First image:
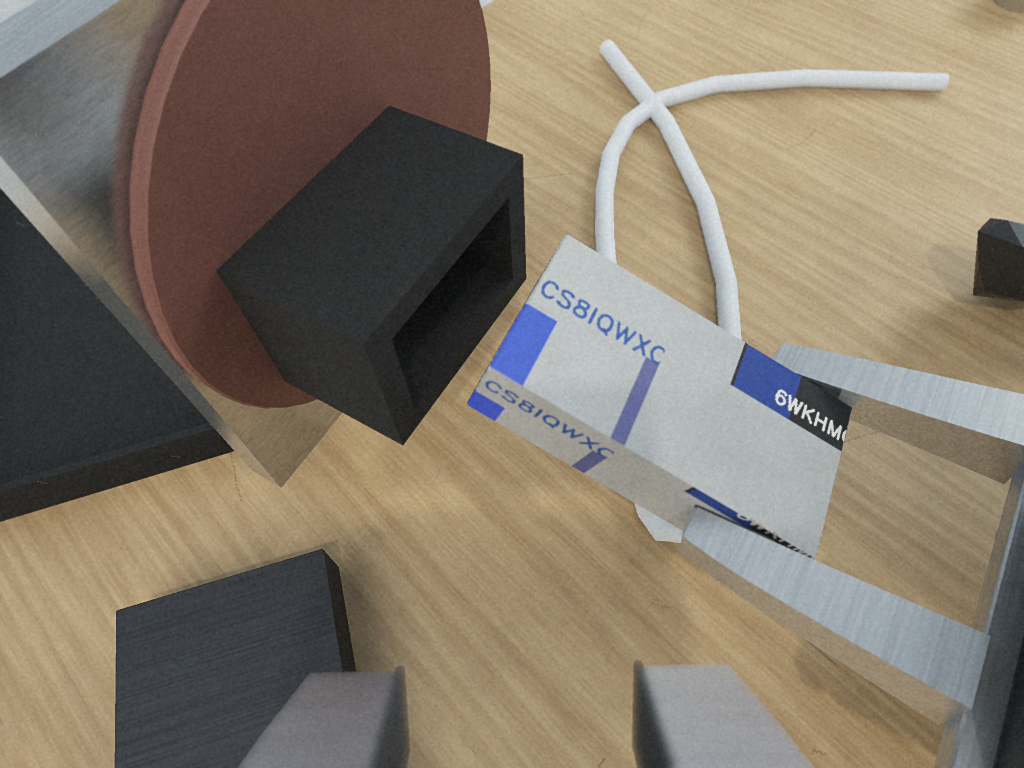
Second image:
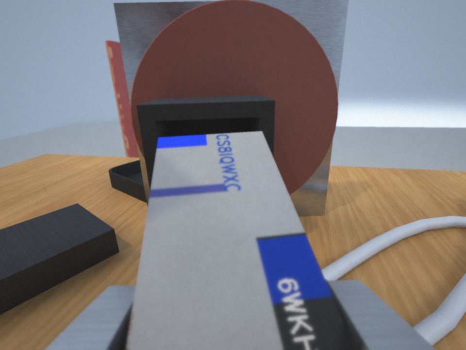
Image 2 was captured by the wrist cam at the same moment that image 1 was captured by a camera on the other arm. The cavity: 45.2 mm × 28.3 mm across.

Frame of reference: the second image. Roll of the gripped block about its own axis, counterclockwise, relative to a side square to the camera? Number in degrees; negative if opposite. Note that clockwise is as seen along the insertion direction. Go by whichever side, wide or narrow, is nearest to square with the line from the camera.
-4

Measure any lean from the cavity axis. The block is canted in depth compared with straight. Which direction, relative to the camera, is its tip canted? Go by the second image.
Toward the camera

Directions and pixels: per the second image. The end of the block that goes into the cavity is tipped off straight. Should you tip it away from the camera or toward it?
away

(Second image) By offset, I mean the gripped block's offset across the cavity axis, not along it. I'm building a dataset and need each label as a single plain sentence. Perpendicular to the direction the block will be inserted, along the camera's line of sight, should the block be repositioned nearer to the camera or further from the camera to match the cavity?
It should be repositioned further from the camera.

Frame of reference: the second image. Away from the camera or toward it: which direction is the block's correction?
Away from the camera.

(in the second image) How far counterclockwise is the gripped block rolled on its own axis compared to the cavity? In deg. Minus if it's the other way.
-1

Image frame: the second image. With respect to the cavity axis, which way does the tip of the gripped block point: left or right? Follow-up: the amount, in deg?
left, 9 degrees

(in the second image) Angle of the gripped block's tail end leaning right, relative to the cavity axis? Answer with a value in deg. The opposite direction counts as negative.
9

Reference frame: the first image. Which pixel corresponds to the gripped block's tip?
(515, 319)

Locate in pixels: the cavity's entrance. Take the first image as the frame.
(461, 304)

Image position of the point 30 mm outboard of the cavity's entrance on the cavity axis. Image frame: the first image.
(576, 357)

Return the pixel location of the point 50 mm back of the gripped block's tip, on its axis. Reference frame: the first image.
(703, 431)

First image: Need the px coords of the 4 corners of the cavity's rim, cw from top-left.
(508, 197), (513, 279), (414, 409), (391, 339)

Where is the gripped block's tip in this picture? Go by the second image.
(212, 156)

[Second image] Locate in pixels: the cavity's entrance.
(209, 150)

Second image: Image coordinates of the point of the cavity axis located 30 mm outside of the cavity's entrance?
(205, 173)

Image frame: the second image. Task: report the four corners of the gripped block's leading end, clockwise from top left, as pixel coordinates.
(160, 137), (260, 131), (256, 173), (168, 180)

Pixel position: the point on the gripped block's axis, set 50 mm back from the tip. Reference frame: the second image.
(227, 273)

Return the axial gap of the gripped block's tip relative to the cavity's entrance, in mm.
14 mm

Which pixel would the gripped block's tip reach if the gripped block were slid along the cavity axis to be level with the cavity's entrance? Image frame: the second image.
(213, 148)

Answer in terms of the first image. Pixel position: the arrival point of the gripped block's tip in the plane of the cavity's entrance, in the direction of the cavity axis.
(464, 296)

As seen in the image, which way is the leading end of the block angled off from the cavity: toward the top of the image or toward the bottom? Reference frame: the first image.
top

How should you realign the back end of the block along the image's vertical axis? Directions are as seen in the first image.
Tilt it up
